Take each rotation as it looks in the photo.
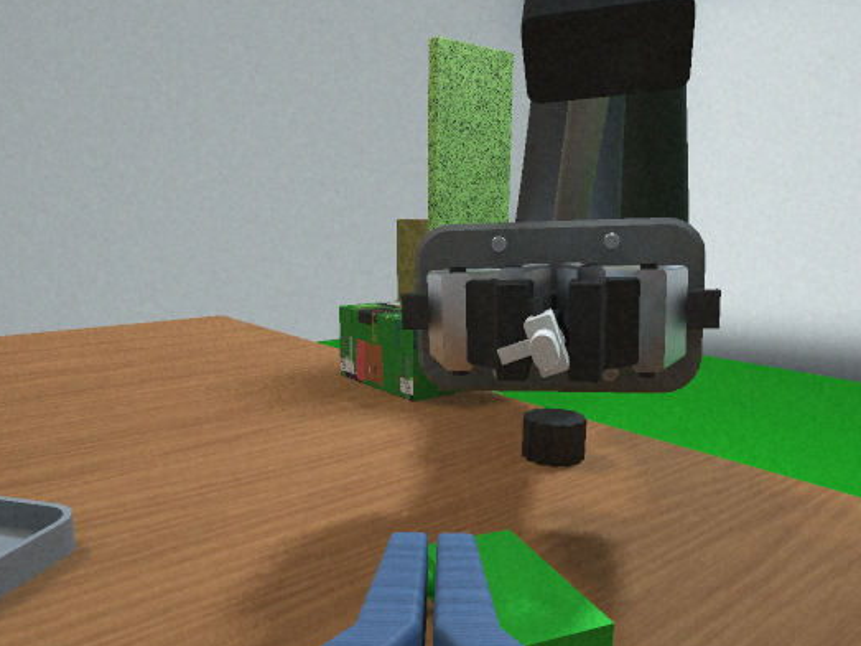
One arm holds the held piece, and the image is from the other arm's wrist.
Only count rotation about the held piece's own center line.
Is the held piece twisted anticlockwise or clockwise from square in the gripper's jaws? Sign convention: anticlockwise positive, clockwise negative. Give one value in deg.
19
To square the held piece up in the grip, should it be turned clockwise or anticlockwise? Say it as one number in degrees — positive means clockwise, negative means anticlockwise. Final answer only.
19
